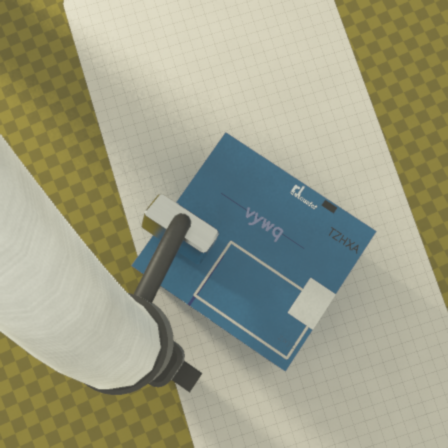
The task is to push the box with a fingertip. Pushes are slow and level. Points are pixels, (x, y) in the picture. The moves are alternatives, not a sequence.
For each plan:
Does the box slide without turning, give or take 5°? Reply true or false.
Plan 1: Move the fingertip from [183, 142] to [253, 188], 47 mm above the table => false
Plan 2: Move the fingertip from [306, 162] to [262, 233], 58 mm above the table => true
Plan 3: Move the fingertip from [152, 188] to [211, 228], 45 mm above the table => true
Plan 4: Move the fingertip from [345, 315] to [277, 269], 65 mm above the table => true
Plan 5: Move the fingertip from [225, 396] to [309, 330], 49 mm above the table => false
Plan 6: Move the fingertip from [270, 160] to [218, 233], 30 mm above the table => false
